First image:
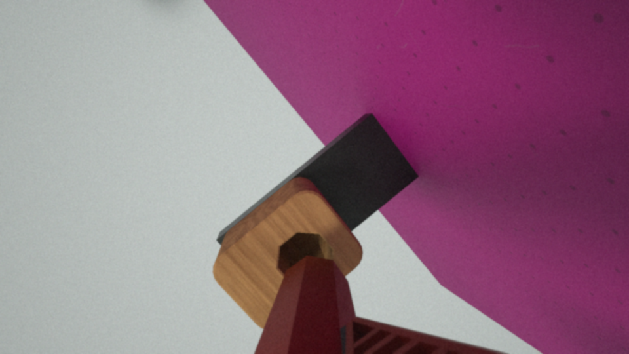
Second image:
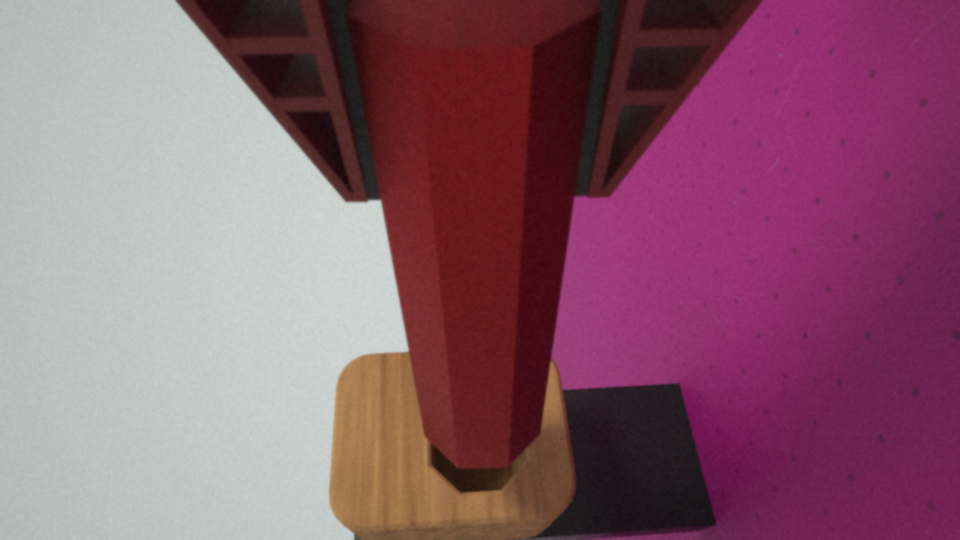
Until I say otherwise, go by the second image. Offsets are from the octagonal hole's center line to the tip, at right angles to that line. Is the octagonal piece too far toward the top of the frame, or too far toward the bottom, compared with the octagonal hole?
Too far toward the bottom
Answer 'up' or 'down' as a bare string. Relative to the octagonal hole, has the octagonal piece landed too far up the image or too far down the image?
down
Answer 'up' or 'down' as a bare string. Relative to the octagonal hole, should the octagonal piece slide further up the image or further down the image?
up
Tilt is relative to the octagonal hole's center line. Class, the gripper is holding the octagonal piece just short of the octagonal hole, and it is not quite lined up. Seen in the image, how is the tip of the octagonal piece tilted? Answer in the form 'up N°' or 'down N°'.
down 11°
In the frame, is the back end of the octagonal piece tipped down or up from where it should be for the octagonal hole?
up
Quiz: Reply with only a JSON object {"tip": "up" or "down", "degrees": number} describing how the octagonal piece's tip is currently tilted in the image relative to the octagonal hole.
{"tip": "down", "degrees": 11}
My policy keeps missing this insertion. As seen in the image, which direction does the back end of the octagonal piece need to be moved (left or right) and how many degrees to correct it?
Right, 2 degrees
